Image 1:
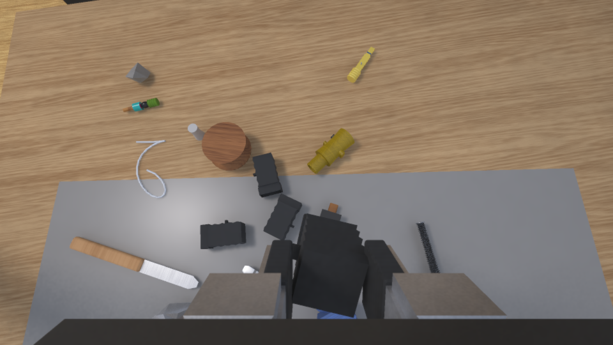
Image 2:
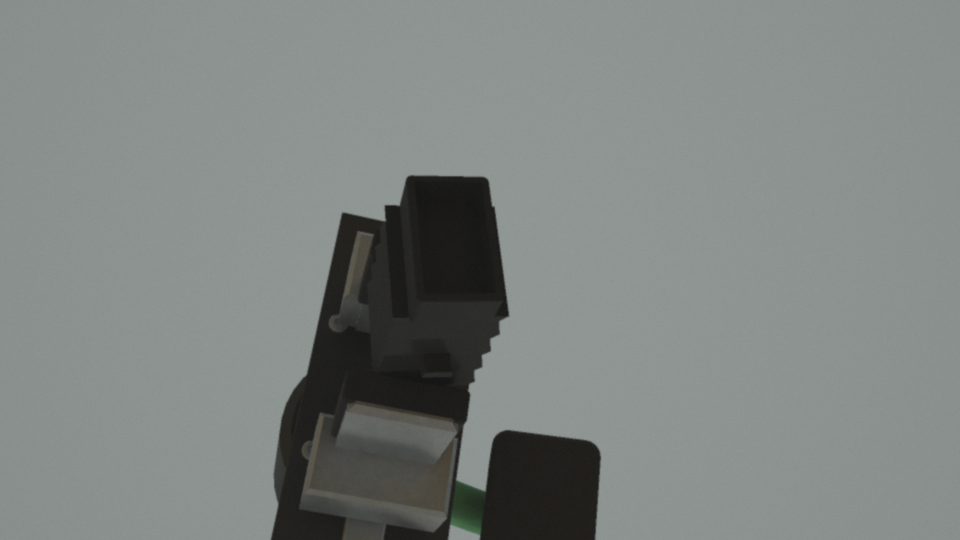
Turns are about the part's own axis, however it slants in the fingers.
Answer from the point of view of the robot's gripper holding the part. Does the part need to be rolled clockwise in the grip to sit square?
No
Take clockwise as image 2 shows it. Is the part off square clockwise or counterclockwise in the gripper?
Counterclockwise
